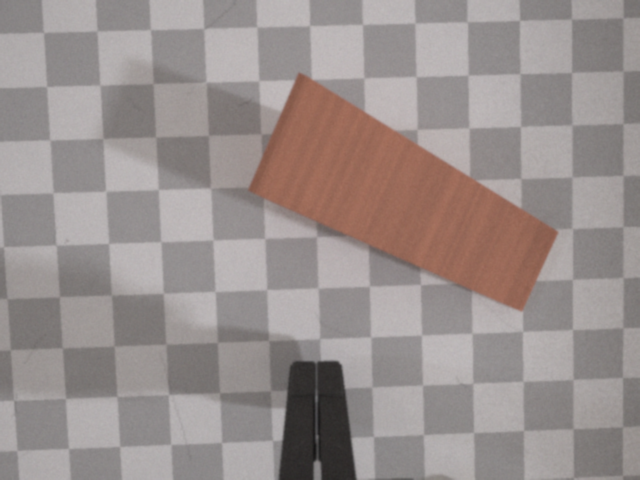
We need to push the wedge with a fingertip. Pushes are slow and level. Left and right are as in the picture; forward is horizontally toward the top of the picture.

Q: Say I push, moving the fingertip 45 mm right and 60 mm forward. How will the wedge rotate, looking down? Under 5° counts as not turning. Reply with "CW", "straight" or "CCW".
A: CCW

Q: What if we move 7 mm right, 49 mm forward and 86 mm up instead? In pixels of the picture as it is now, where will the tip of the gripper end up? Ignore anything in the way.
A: [381, 303]

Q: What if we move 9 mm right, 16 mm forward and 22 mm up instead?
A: [347, 369]
